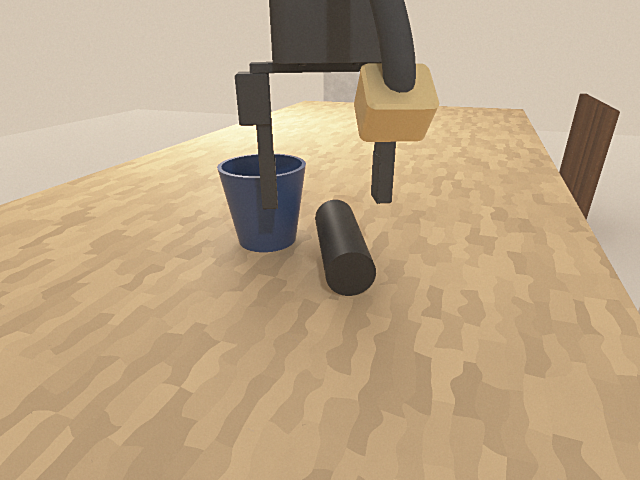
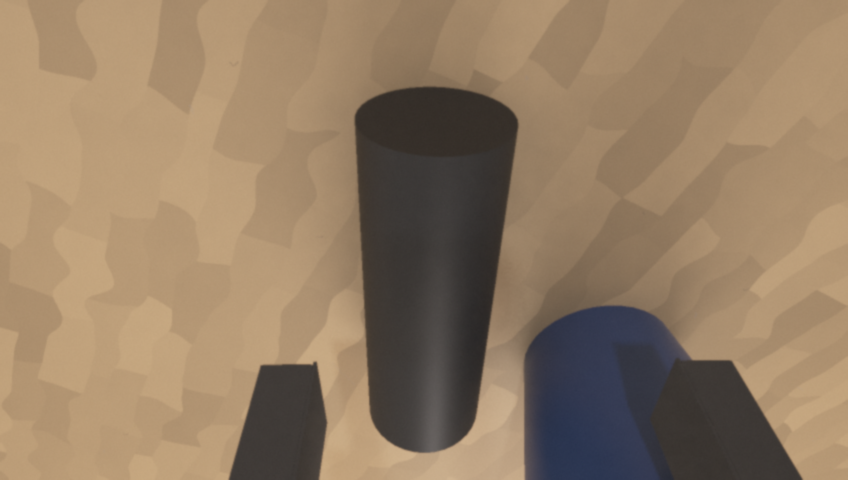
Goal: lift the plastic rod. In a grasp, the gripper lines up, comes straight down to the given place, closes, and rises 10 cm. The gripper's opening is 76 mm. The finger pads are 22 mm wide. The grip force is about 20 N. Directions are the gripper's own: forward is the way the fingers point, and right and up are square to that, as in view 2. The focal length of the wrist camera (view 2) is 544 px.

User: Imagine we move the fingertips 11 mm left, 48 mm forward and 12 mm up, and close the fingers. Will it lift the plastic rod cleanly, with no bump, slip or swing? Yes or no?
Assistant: Yes

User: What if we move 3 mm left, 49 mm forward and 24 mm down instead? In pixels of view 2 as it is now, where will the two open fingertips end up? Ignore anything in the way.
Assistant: (340, 314) and (576, 312)

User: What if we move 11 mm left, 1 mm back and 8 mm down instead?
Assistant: (277, 419) and (607, 415)

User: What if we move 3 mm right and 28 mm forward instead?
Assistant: (348, 304) and (634, 302)

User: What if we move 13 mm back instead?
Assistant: (314, 446) and (684, 441)

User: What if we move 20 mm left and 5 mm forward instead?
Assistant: (239, 375) and (569, 372)

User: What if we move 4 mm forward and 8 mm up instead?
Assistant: (320, 357) and (664, 354)

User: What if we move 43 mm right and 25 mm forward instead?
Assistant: (501, 313) and (790, 310)
